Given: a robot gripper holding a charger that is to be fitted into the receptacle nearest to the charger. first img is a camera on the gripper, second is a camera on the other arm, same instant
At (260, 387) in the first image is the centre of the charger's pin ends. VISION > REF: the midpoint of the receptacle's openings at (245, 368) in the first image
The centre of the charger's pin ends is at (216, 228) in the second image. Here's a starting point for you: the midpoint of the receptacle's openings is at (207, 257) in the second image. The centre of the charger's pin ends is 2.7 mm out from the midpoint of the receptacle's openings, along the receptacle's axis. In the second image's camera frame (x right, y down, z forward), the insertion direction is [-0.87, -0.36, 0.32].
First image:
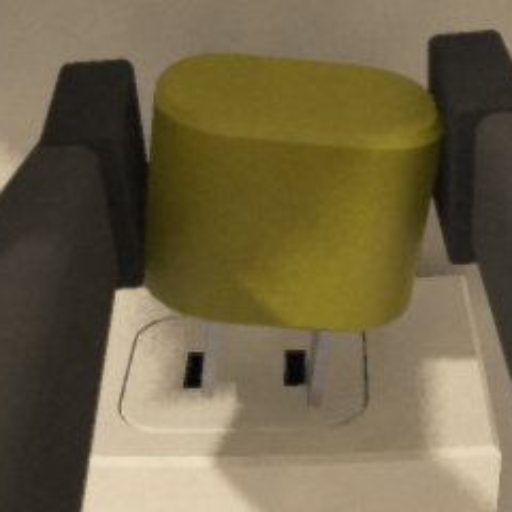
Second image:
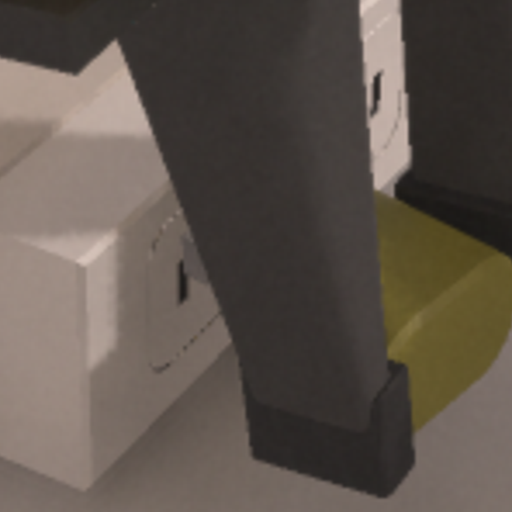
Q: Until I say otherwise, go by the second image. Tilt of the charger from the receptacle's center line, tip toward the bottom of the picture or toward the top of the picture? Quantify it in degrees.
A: Up, 7 degrees

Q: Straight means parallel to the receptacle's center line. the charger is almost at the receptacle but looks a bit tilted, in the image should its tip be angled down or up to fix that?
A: its tip should be angled down.

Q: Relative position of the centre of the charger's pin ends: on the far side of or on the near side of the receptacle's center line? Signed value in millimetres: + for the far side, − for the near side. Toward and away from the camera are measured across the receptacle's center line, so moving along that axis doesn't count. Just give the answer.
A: -6.5

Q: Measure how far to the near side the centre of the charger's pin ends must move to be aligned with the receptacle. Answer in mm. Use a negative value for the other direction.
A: -6.5

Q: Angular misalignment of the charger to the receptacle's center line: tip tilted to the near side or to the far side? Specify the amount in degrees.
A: Far side, 8 degrees
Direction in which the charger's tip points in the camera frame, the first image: [-0.09, 0.94, 0.33]
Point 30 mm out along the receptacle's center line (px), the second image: (400, 329)
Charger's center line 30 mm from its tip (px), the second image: (391, 322)
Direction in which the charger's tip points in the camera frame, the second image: [-0.78, -0.46, 0.43]
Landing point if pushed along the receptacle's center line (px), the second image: (198, 221)
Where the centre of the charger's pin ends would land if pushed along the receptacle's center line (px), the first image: (261, 404)

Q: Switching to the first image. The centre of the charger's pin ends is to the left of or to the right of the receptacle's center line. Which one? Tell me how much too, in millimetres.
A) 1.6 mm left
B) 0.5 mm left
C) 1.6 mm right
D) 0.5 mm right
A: C

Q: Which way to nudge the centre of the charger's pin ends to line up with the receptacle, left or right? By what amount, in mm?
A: Left, 1.6 mm
